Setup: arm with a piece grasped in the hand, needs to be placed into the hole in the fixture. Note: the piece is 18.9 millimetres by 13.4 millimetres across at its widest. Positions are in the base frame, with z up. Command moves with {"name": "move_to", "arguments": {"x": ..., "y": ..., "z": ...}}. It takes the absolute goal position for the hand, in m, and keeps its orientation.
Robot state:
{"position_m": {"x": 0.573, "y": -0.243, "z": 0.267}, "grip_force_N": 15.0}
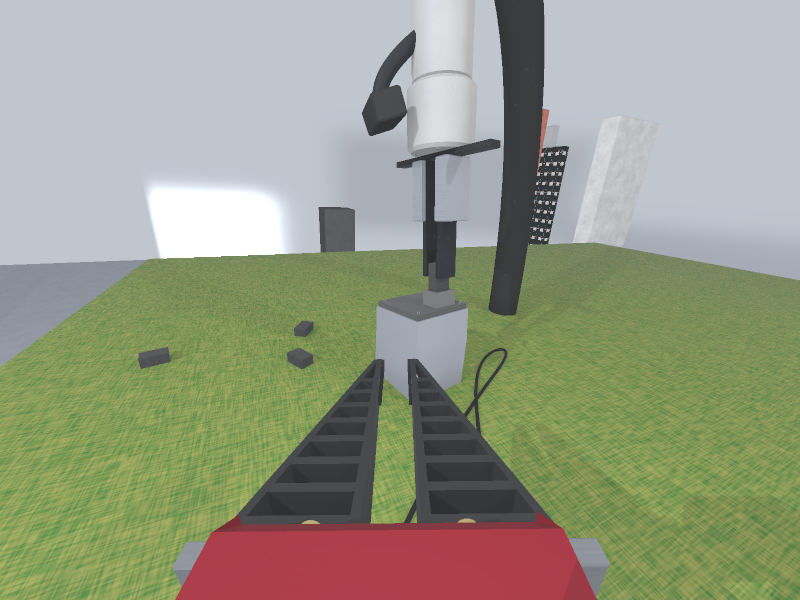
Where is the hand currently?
{"x": 0.573, "y": -0.243, "z": 0.267}

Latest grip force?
15.0 N
